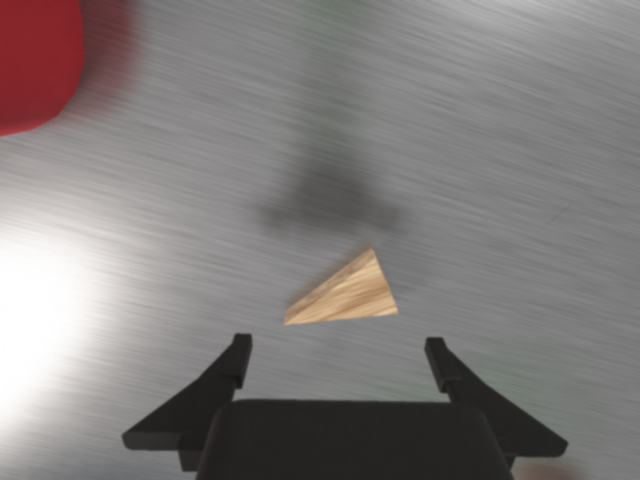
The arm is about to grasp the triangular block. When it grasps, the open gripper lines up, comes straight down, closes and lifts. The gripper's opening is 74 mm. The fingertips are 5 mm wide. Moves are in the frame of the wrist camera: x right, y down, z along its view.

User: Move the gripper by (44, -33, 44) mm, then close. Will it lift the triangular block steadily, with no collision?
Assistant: No

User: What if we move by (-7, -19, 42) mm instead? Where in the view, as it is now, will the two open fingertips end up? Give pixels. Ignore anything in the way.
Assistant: (253, 284) and (389, 287)

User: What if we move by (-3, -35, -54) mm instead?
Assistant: (205, 267) and (469, 272)
